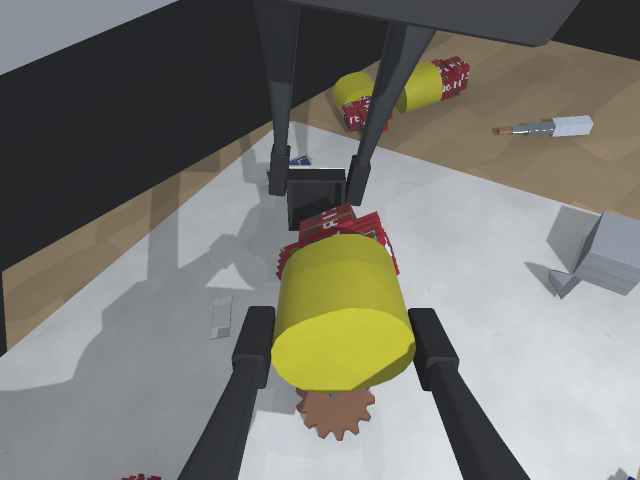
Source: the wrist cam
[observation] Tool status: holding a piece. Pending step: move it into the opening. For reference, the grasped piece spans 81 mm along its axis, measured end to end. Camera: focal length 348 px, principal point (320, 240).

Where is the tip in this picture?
(334, 231)
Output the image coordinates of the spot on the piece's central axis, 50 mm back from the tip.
(338, 295)
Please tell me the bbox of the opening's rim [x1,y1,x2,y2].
[288, 182, 343, 229]
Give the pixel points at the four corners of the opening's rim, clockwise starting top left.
(288, 182), (343, 183), (341, 229), (290, 229)
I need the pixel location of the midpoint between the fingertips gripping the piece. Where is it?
(340, 321)
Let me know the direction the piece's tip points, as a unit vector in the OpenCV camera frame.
[0.00, -0.56, 0.83]
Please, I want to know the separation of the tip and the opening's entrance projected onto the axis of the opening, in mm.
23.1 mm
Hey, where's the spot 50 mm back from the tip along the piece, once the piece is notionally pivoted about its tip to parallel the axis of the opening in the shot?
(337, 294)
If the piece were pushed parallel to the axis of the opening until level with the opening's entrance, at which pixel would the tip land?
(333, 210)
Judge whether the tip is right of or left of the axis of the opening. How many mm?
right, 10.6 mm
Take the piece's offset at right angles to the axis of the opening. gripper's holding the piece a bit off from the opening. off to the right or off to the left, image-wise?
to the right
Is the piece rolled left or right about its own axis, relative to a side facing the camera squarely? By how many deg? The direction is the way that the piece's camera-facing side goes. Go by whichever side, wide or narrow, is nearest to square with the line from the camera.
left, 20 degrees
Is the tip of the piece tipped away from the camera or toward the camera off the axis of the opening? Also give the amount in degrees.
0 degrees
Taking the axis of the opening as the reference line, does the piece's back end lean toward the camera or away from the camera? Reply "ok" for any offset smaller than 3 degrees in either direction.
ok
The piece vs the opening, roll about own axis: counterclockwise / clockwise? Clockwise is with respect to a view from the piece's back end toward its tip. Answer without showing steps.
counterclockwise
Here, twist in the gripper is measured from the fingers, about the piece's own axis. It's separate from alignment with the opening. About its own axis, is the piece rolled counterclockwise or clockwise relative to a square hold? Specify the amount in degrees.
counterclockwise, 25 degrees
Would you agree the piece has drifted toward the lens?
No
